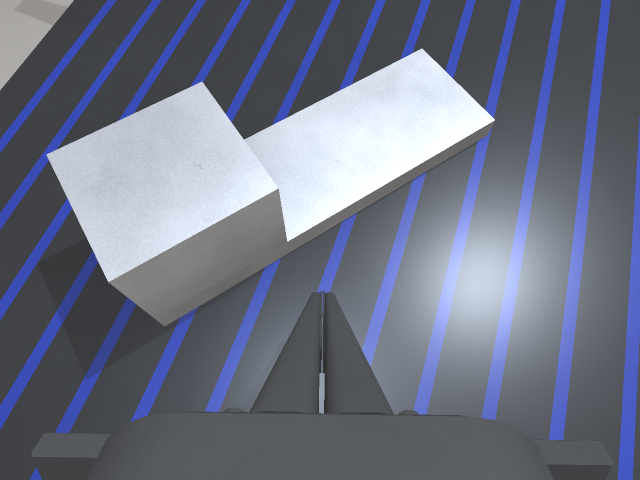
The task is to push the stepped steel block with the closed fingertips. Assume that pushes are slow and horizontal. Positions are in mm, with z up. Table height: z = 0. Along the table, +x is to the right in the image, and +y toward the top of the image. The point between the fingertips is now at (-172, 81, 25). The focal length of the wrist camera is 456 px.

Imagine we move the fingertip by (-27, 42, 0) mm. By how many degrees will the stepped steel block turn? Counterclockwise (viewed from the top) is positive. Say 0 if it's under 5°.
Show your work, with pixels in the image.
The push goes from (322, 301) to (251, 196).
In the image, it goes mostly up.
The center of mass is at (242, 187). Projected to the push's height, it's at (240, 180).
The push's line passes through the center of mass.
Pushing up, through the center of mass, slides it with almost no turn.
Answer: 0
